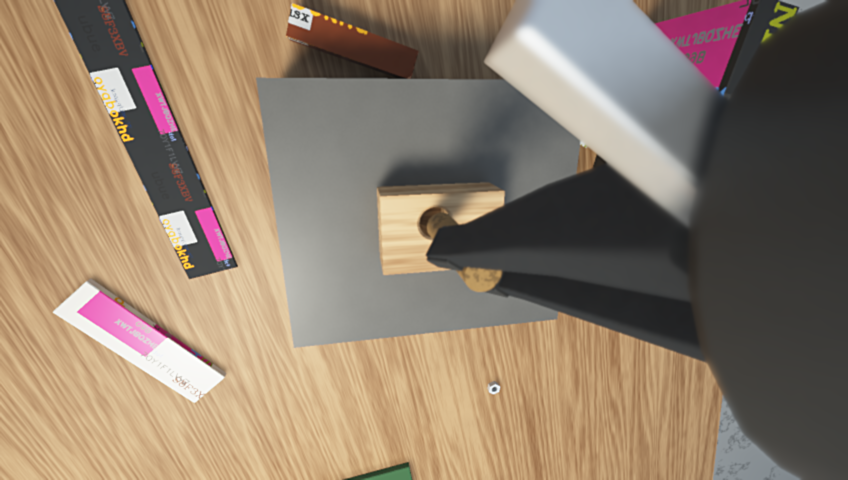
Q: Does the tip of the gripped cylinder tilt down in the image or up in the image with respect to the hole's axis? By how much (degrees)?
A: 0 deg
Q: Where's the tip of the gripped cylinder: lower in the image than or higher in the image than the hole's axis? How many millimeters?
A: higher, 1 mm
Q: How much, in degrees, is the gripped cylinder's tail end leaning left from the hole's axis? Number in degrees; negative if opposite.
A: -2
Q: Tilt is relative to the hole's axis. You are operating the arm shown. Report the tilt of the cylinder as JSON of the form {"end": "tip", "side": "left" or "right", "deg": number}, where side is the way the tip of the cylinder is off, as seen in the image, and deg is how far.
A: {"end": "tip", "side": "left", "deg": 2}
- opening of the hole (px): (435, 223)
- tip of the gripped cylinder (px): (440, 226)
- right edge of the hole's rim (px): (450, 222)
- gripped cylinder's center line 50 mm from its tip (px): (474, 264)
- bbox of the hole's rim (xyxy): [419, 207, 450, 238]
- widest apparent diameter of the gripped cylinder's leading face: 28 px
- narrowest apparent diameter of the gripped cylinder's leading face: 26 px
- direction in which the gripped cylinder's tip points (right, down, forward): [-0.22, -0.33, 0.92]
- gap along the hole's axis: 9 mm
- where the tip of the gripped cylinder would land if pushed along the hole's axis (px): (436, 221)
